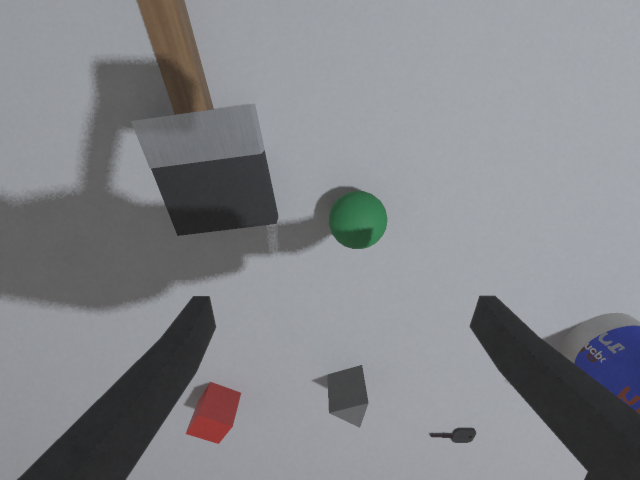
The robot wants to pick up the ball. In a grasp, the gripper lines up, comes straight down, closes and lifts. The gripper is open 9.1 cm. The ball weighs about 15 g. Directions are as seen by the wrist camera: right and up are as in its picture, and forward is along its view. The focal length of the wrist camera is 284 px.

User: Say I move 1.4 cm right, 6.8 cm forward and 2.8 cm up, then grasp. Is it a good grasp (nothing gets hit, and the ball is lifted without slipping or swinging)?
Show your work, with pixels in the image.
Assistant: Open fingertips: (280, 235) and (434, 235)
Their height above the table: 3.2 cm
Way in: clear.
The fingers overlap it by 0.4 cm from their tips.
They meet a corner or a slope.
That's too steep for friction to hold.
Answer: No.
